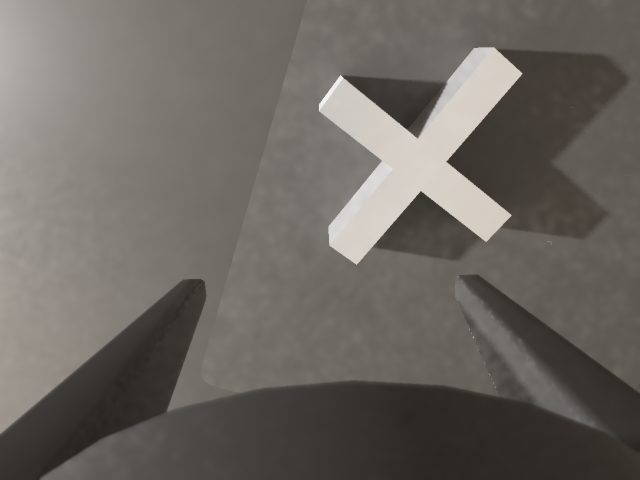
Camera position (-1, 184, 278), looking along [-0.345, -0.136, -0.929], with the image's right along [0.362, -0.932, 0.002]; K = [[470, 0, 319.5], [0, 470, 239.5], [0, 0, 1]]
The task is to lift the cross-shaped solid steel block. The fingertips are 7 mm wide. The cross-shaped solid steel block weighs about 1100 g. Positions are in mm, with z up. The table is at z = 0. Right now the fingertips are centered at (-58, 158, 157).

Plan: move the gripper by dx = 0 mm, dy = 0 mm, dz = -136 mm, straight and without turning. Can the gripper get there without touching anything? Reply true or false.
false

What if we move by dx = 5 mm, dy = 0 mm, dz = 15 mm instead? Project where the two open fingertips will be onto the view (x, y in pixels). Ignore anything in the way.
(198, 297) and (480, 293)

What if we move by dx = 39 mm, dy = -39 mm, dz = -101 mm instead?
(356, 147) and (509, 145)

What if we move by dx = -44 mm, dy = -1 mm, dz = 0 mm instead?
(170, 404) and (394, 400)

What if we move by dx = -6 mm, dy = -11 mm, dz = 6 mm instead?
(231, 328) and (483, 324)
